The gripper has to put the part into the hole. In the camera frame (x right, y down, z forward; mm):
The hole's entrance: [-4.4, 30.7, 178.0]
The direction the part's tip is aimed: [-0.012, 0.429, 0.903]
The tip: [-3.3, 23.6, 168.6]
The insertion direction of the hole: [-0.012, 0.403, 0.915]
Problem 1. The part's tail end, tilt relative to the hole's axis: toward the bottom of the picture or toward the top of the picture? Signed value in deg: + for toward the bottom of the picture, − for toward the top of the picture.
-2
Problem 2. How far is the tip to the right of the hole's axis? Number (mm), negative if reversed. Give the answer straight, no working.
1
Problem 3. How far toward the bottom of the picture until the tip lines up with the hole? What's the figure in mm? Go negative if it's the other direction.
3
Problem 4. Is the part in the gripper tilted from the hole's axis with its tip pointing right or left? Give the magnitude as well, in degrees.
0°
